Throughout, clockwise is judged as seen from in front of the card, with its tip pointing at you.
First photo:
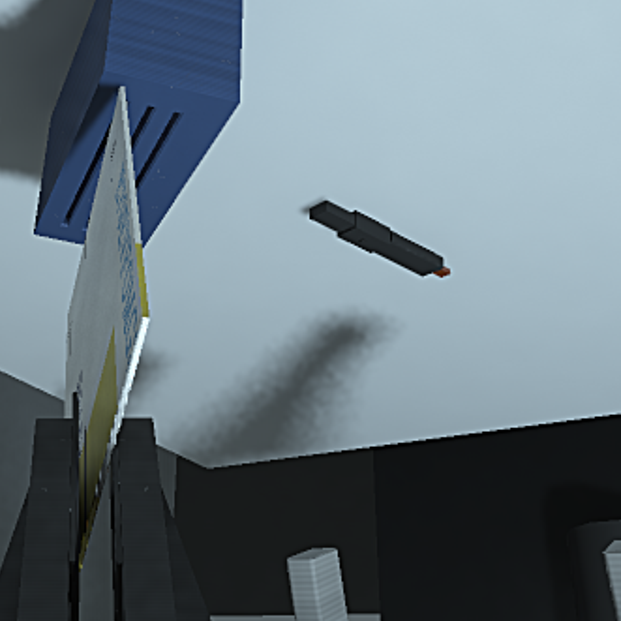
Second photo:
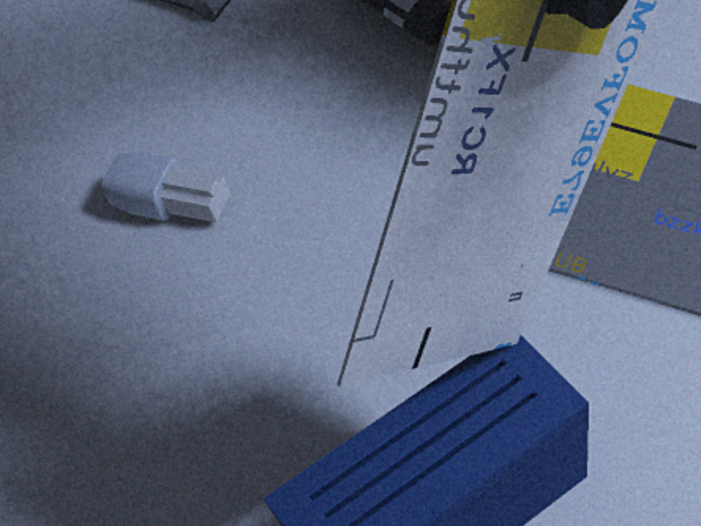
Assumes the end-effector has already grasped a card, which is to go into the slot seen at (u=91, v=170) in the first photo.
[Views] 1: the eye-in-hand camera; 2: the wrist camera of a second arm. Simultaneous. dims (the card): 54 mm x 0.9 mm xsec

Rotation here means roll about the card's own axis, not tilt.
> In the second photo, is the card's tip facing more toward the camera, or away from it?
Away
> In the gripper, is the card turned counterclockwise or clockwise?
Counterclockwise
